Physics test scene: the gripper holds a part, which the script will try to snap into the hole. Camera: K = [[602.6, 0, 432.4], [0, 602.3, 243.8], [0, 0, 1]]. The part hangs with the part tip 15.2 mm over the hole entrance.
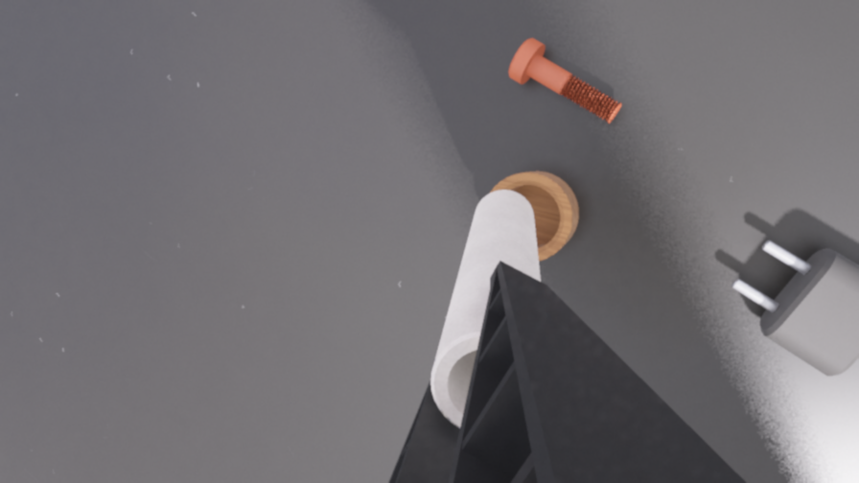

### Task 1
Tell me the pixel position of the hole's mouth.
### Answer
(526, 218)

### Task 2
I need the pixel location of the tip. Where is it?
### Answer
(504, 218)

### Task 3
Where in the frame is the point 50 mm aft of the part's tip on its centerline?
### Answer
(500, 256)

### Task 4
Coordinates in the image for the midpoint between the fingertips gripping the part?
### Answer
(487, 331)

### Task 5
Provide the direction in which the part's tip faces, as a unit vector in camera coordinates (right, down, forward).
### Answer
[0.13, -0.29, 0.95]

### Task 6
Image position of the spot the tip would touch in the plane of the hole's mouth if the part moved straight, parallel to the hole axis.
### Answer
(512, 215)

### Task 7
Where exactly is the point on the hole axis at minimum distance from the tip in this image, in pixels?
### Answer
(518, 221)

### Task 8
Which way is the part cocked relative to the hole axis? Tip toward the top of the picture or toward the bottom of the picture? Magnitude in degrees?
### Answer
up, 9 degrees

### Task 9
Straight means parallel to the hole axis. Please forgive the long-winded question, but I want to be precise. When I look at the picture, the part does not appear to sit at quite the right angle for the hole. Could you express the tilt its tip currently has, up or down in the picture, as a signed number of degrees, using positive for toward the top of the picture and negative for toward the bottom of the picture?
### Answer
+9°

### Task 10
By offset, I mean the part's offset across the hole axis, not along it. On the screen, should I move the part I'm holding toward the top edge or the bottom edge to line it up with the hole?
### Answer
bottom

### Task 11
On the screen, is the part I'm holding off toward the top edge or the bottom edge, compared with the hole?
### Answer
top

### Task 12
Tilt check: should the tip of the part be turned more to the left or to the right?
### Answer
right
